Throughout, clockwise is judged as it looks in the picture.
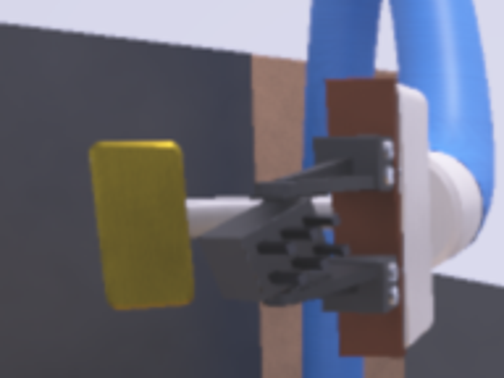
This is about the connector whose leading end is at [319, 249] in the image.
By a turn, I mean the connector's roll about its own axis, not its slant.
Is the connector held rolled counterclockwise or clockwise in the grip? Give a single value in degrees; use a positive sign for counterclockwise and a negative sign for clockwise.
+20
